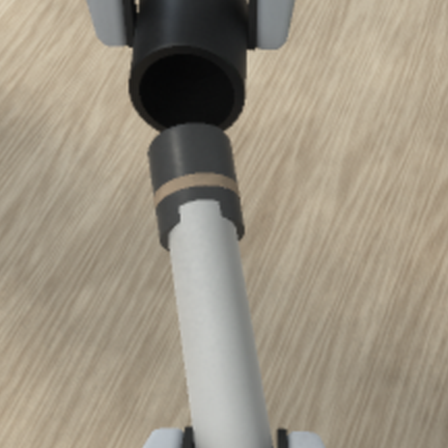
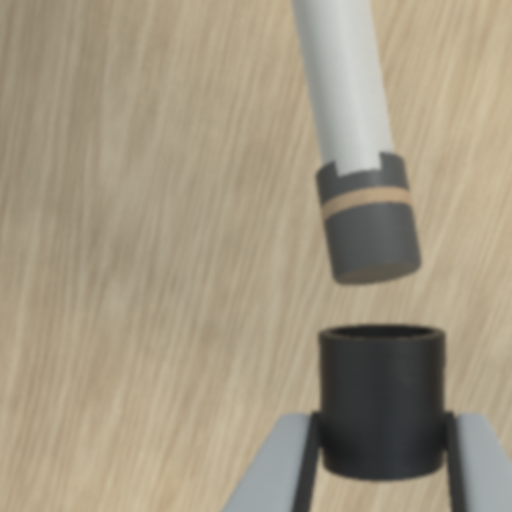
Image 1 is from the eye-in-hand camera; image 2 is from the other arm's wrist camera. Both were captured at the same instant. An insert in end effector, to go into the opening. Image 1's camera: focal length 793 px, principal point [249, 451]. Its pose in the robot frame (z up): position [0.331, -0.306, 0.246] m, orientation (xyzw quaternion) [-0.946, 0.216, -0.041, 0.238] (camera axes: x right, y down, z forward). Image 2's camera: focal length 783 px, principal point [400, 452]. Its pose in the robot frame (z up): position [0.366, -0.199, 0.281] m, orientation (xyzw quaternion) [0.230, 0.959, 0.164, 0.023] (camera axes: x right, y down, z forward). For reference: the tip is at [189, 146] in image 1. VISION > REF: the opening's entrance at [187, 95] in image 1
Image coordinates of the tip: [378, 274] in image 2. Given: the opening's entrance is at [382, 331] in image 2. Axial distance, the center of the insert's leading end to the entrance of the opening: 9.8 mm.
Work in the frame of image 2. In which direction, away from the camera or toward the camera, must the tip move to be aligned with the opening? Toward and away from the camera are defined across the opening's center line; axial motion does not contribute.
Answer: Toward
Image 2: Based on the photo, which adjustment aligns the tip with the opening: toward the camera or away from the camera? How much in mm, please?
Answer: 4 mm toward
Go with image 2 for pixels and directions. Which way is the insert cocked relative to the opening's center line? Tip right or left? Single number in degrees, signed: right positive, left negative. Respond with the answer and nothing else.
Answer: 10
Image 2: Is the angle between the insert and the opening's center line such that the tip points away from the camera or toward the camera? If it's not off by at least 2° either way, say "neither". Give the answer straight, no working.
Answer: Toward
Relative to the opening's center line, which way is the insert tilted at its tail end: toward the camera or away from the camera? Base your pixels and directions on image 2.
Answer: Away
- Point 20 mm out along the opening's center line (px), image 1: [180, 171]
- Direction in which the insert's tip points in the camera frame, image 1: [-0.15, -0.98, 0.16]
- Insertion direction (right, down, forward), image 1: [0.02, -0.90, 0.43]
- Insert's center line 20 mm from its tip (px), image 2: [359, 166]
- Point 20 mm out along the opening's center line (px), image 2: [381, 216]
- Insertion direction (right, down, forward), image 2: [0.00, 0.96, 0.28]
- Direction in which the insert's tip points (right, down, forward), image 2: [0.17, 0.98, 0.01]
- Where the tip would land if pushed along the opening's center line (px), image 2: [378, 328]
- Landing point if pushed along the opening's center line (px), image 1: [191, 111]
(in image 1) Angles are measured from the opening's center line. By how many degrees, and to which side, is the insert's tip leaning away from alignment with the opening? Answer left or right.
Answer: 12 degrees, left
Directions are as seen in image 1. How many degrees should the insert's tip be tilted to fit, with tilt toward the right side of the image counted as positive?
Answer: 12°
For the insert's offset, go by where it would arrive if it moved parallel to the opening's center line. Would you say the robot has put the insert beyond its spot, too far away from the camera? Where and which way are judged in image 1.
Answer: Yes
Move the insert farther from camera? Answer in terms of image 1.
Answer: No
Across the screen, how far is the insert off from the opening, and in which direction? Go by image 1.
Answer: 1 mm to the right
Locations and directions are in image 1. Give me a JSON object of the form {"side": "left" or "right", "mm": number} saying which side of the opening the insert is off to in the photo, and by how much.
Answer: {"side": "right", "mm": 1}
